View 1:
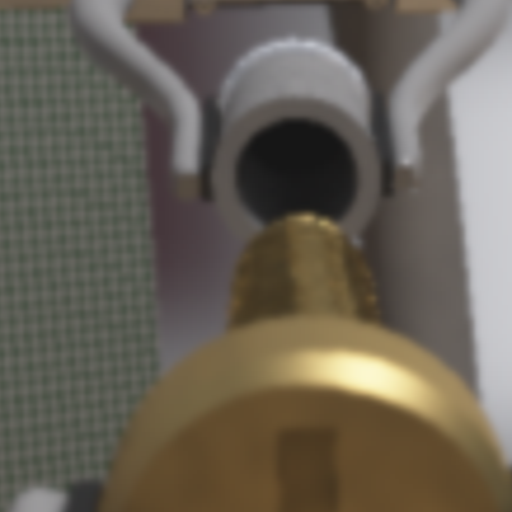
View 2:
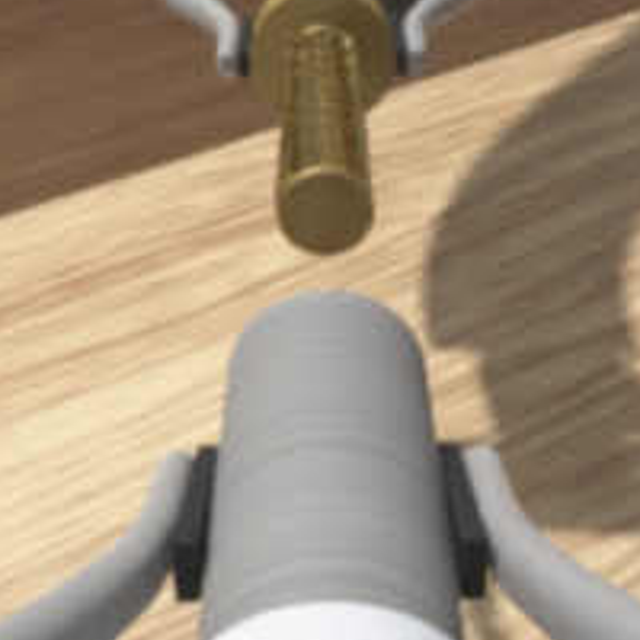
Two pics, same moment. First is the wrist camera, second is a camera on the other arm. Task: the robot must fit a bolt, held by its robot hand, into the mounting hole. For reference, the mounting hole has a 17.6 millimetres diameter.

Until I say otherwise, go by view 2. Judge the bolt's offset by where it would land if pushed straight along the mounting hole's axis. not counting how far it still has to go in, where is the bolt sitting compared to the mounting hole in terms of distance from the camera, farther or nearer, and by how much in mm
farther, 3 mm

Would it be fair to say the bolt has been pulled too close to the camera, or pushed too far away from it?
pushed
